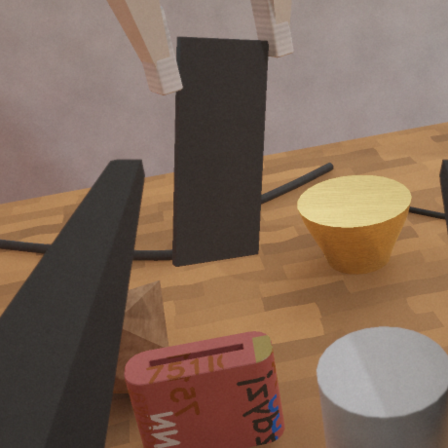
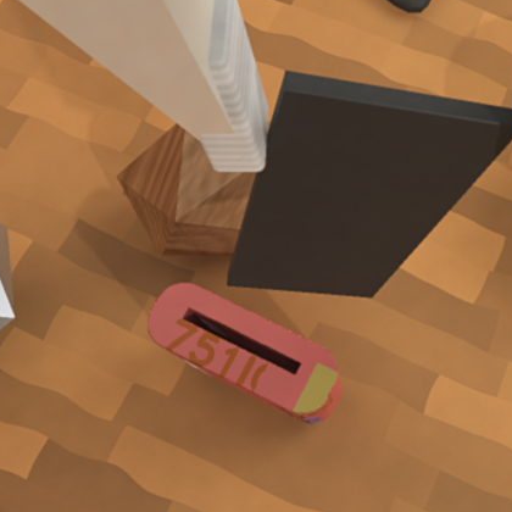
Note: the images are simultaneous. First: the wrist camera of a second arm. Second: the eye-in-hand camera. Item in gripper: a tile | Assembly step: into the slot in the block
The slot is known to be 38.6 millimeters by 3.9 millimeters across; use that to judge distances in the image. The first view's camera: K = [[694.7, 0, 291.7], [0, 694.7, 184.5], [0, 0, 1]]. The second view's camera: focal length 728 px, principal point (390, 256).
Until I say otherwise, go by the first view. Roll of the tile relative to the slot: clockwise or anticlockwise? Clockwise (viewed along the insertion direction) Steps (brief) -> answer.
Across its lower end, its midline runs from (174, 266) to (256, 253)
Matched to the slot, that would run from (169, 259) to (262, 259)
So it's rolled about 26° anticlockwise
So: Anticlockwise
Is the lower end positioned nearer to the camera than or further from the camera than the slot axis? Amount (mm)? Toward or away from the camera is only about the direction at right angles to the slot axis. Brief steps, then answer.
The first view: lower end at (216, 259), slot at (196, 354)
The second view: lower end at (301, 286), slot at (241, 340)
Let g be the gap along the axis, d the offset away from the first view's camera, and s the offset to the right in the first view
s ≈ 15.8 mm
In the first view it looks 35.3 mm out along the axis: 0.8 g + 0.61 d - 0.02 s = 35.3
In the second view it looks 20.8 mm across the axis (right is positive): 0.91 d + 0.41 s = 20.8
Solving: g = 32.5 mm, d = 15.7 mm
So: Further, 15.7 mm
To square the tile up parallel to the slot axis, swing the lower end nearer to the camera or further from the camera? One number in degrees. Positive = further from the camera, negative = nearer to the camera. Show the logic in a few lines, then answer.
If it were straight, the tile would be seen about 60° from end-on
It's seen about 71° from end-on
Its tail end leans 71 - 60 = 11° further from the camera, so its lower end points nearer to the camera
So: +11
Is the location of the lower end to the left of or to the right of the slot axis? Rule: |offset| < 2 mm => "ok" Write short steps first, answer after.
Lower end at (216, 259), slot at (196, 354)
Gap along the axis ≈ 32.8 mm
Pushed straight in, it lands at (228, 324)
Its miss has a component of 38.0 px to the right
Scale that way ≈ 2.41 px/mm
Offset = 38.0 / 2.41 = 15.8 mm
So: Right
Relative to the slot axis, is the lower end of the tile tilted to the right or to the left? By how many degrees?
Left, 12 deg
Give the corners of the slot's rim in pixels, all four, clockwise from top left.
(149, 360), (242, 343), (243, 348), (148, 366)
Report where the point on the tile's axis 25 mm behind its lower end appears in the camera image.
(218, 200)
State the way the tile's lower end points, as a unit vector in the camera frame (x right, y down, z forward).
[-0.06, 0.97, 0.22]
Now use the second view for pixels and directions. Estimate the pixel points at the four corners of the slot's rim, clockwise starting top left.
(188, 307), (301, 363), (295, 374), (181, 318)
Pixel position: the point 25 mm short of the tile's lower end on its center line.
(321, 251)
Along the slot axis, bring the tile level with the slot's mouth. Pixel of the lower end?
(310, 312)
